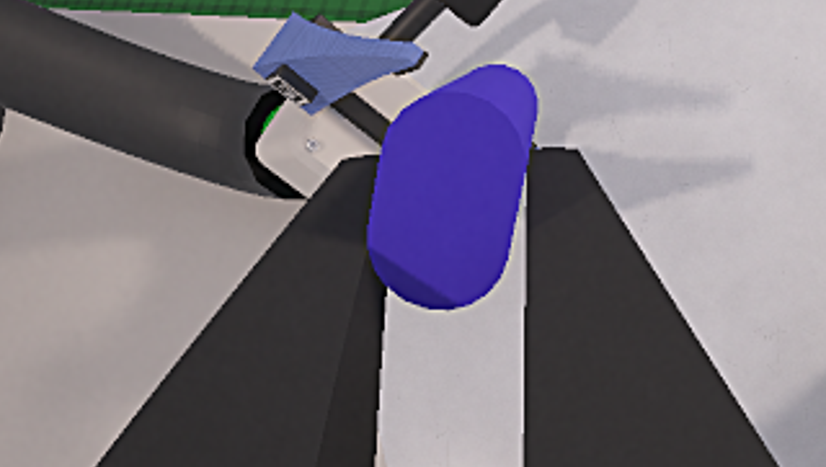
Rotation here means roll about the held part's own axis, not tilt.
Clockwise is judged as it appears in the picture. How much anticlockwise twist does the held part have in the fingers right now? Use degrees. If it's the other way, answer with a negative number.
-14
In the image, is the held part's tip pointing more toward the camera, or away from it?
away
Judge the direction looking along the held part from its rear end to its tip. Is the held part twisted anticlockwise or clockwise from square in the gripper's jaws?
clockwise
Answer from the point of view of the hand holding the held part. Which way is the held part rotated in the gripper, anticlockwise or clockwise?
clockwise
